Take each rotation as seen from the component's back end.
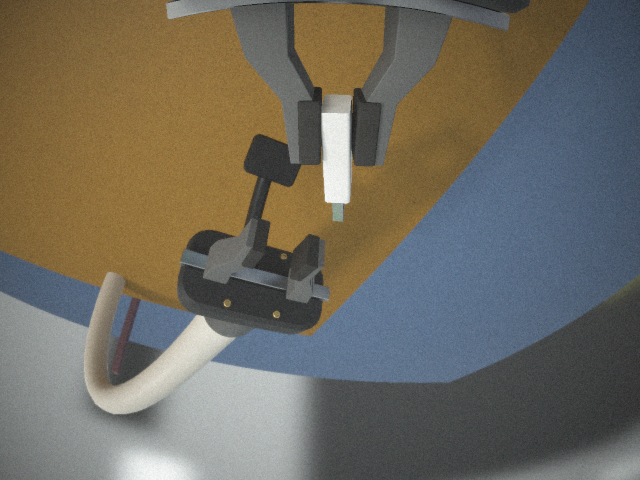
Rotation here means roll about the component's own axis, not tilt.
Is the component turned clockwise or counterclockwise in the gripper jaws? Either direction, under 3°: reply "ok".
Clockwise
